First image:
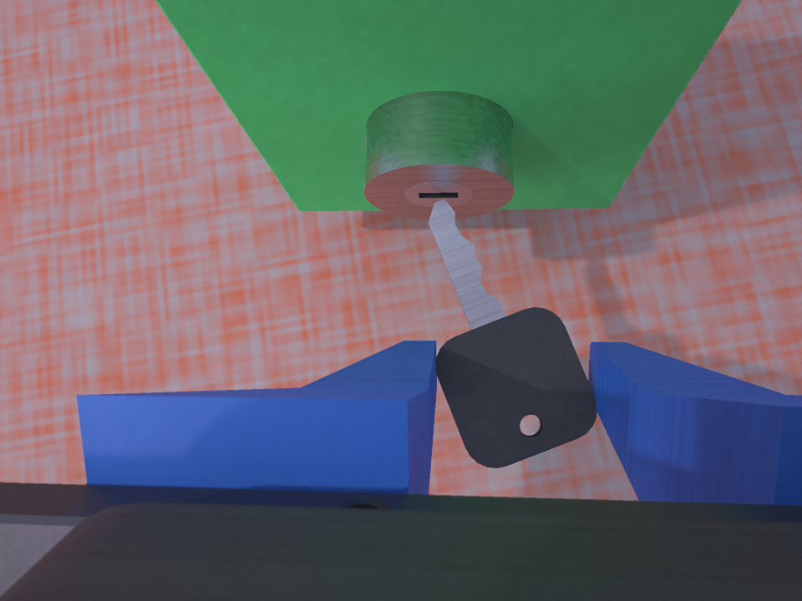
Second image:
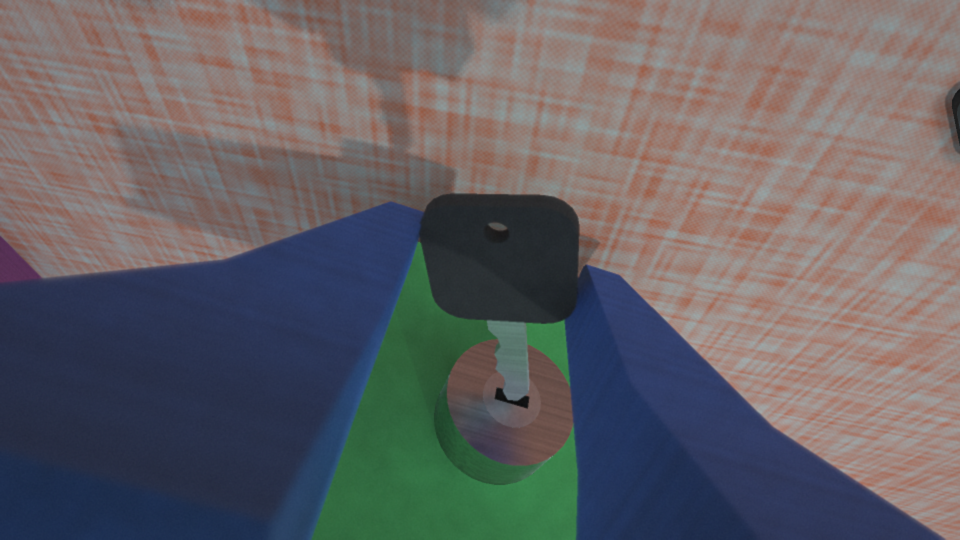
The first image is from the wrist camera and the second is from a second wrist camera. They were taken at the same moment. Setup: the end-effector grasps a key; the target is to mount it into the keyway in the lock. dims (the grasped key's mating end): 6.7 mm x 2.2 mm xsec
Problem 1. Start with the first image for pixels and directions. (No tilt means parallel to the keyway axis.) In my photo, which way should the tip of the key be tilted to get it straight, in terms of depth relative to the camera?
Away from the camera

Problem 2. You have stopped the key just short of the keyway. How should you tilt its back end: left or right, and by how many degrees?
Left, 22°

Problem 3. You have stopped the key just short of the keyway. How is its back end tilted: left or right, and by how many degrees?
Right, 22°
